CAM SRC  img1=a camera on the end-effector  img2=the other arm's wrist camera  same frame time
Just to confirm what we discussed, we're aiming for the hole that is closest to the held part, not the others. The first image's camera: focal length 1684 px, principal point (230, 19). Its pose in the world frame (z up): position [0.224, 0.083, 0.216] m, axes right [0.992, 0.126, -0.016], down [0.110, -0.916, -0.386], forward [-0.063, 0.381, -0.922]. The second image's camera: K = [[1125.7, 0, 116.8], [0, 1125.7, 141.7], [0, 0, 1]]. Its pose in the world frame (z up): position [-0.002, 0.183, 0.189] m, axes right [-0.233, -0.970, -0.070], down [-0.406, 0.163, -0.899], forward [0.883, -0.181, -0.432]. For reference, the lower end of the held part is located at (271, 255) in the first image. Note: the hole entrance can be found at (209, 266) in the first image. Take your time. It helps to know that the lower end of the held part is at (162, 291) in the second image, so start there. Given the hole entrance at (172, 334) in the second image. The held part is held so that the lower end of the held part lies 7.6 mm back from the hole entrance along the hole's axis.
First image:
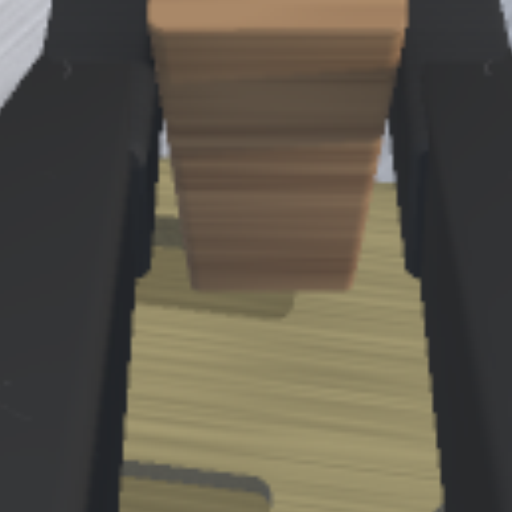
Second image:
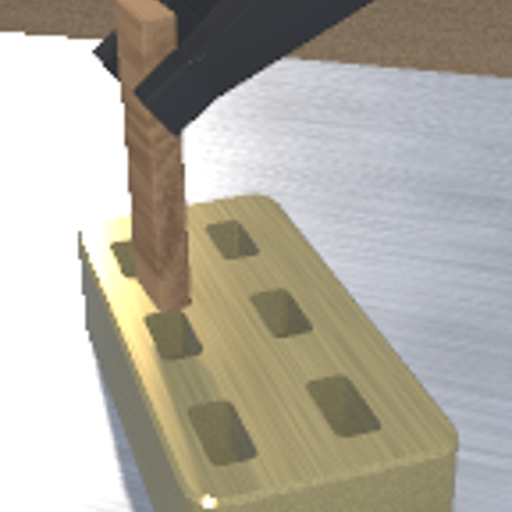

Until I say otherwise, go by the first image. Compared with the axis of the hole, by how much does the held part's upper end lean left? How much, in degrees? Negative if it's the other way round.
0
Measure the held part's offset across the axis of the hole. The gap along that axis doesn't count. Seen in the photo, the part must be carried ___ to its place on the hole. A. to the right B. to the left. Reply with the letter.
B
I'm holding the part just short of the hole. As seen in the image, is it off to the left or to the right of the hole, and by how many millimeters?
To the right, 6.9 mm
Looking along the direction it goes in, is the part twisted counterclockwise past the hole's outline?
Yes.
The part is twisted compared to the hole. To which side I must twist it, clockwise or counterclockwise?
Clockwise
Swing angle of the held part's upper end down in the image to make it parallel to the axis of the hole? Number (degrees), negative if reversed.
0
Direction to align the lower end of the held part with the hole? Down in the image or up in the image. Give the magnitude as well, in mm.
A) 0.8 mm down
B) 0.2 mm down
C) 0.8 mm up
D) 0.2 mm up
C
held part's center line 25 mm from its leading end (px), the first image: (272, 185)
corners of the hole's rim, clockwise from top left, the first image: (128, 211), (302, 232), (291, 322), (114, 300)
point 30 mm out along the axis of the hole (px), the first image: (200, 187)
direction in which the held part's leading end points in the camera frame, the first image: [0.02, 0.39, 0.92]
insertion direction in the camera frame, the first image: [0.02, 0.39, 0.92]
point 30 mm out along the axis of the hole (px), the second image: (166, 224)
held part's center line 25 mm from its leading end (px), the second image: (156, 200)
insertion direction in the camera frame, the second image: [0.07, 0.90, 0.43]
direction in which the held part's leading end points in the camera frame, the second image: [0.07, 0.90, 0.43]
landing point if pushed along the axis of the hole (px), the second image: (164, 318)
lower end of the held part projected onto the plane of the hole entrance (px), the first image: (271, 272)
